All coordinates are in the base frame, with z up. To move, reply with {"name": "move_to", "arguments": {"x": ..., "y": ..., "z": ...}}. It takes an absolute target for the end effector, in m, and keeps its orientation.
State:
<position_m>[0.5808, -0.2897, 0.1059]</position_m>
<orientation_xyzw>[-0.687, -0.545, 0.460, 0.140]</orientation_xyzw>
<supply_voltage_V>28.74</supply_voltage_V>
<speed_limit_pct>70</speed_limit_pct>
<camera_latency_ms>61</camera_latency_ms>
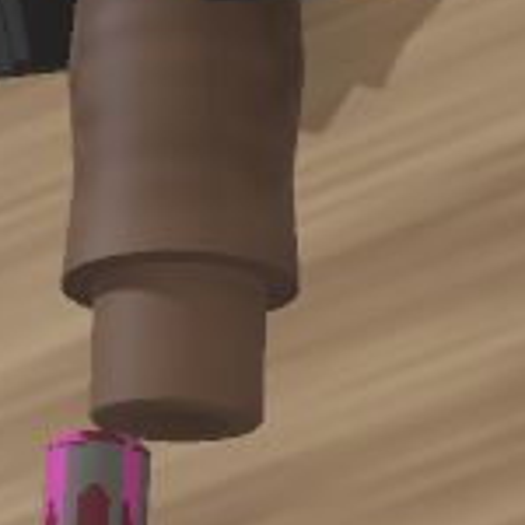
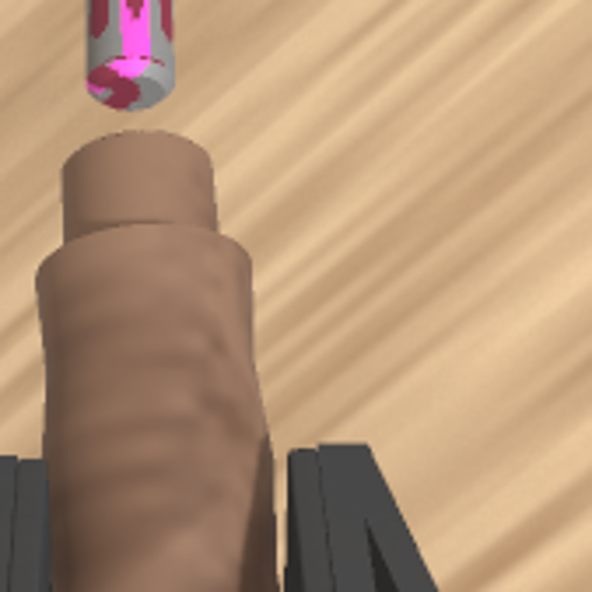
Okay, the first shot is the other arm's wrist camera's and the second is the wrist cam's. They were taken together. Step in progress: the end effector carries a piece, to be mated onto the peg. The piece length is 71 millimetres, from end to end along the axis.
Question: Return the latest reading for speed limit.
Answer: 70%
